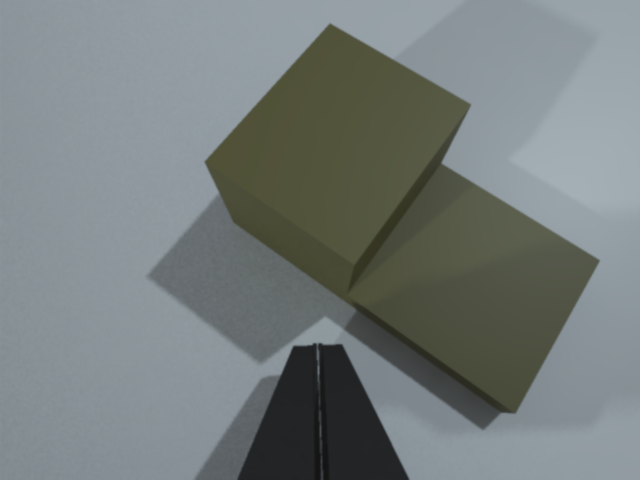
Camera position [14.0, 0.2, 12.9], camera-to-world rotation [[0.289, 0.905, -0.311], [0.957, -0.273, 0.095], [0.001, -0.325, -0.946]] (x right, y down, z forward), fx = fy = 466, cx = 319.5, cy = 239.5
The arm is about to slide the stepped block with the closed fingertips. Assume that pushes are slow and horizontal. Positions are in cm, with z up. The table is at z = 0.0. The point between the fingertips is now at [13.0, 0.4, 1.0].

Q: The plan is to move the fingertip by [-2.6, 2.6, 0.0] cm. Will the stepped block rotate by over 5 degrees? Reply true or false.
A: true
